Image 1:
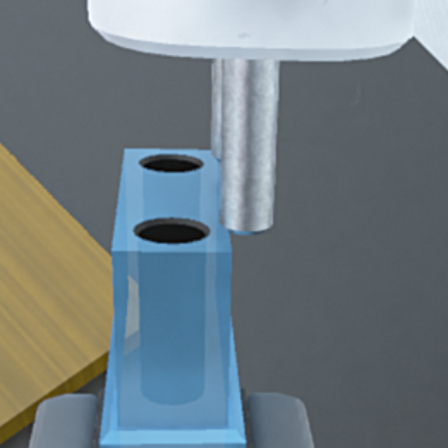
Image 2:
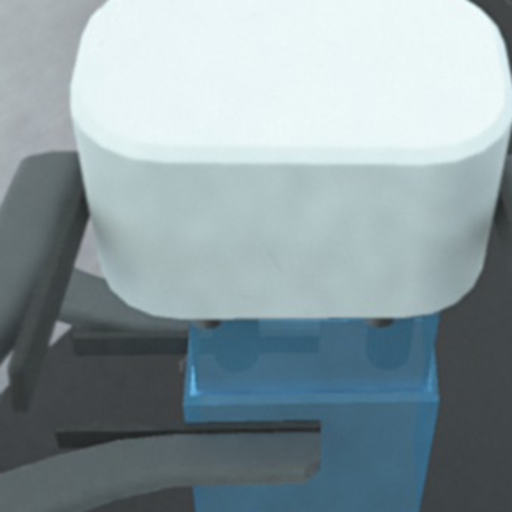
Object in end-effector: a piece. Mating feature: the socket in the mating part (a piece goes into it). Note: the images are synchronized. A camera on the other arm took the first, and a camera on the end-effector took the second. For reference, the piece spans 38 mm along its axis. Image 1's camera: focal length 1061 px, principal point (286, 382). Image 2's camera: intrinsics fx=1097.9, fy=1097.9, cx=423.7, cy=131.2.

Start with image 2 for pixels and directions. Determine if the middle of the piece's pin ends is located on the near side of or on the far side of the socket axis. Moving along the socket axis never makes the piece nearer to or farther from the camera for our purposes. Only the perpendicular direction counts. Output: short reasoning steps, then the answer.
Image 2: tip at (294, 315), socket at (315, 278)
Image 1: tip at (239, 190), socket at (171, 193)
Let g be the gap along the axis, d the offset away from image 2's camera, and s the offset to the right in image 2
s ≈ -2.2 mm
In image 2 it looks -4.1 mm out along the axis: 0.61 g + 0.79 d + 0.01 s = -4.1
In image 1 it looks 0.4 mm out along the axis: 0.95 g + 0.32 s = 0.4
Solving: g = 1.2 mm, d = -6.1 mm
Answer: Near side

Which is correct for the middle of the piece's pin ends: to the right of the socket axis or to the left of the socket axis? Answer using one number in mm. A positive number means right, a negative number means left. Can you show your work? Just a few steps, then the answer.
Tip at (294, 315), socket at (315, 278)
Gap along the axis ≈ 1.2 mm
Pushed straight in, it lands at (294, 321)
Its miss has a component of 19.7 px left
Scale that way ≈ 8.75 px/mm
Offset = 19.7 / 8.75 = 2.3 mm
Answer: -2.3

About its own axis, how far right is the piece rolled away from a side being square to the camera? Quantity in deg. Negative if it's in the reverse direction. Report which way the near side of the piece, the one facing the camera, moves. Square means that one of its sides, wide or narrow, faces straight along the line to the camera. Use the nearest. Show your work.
Across its tip, its midline runs from (189, 315) to (397, 314)
Square to the camera, that would run from (189, 315) to (397, 314)
So it's rolled about 0°
Answer: 0

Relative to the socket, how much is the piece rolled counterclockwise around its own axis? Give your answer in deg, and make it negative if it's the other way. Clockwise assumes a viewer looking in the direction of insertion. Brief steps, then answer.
Across its tip, its midline runs from (189, 315) to (397, 314)
Matched to the socket, that would run from (189, 315) to (397, 314)
So it's rolled about 0°
Answer: 0

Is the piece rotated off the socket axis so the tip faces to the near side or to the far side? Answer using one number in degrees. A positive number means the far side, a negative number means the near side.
0
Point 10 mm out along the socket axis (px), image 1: (171, 83)
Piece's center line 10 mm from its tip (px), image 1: (242, 77)
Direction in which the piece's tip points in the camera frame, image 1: [-0.05, 0.88, 0.47]
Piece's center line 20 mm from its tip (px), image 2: (296, 196)
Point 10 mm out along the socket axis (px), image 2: (317, 222)
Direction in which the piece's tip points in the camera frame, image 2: [-0.09, 0.71, 0.70]
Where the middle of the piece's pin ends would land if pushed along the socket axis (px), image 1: (239, 203)

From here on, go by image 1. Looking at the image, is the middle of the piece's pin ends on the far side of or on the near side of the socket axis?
Near side

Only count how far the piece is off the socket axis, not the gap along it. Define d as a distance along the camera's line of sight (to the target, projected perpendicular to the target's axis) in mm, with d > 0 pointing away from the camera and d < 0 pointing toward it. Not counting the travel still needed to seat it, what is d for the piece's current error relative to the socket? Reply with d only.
-2.1

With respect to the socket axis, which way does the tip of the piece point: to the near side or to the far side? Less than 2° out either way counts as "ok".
ok
